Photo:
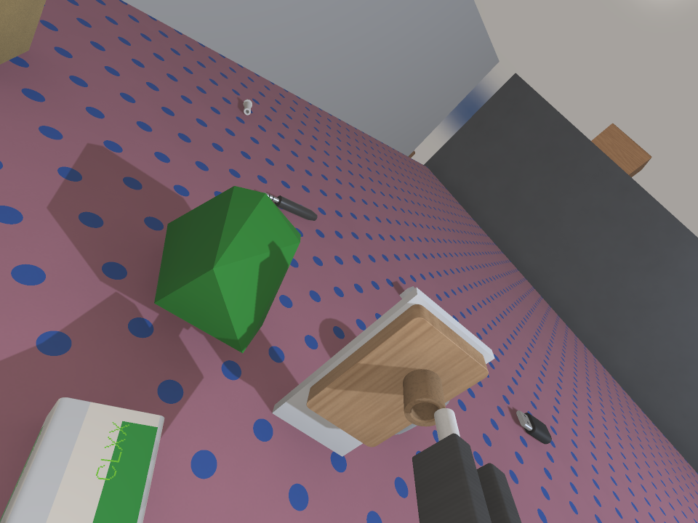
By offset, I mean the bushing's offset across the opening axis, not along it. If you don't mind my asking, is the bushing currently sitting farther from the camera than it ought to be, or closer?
closer

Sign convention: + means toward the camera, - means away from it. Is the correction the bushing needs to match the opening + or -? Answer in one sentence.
The correction is -.

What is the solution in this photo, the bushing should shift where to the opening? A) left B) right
A

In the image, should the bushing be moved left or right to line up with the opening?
Left

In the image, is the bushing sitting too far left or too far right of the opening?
Right
